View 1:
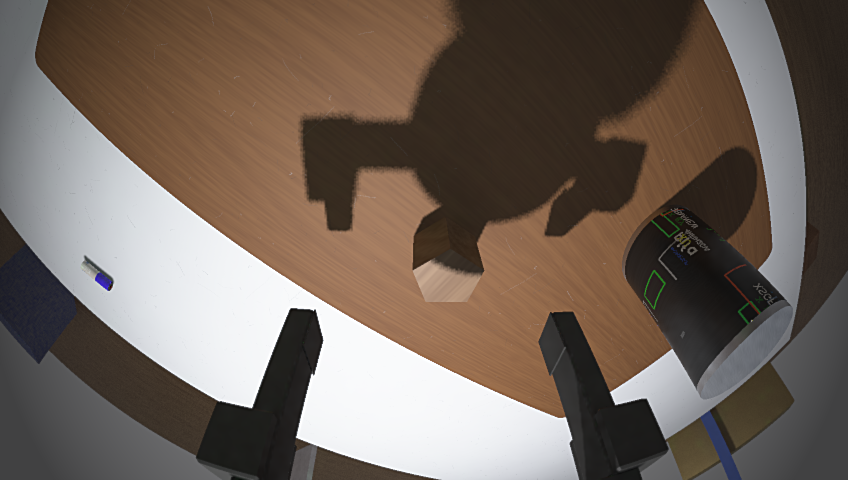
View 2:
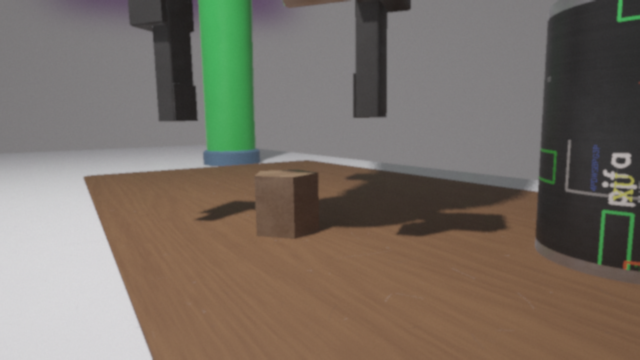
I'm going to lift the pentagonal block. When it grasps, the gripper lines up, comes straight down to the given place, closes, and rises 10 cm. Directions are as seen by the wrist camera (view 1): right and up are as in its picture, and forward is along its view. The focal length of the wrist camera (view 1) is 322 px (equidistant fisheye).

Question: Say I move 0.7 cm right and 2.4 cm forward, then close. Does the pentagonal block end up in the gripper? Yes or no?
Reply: No
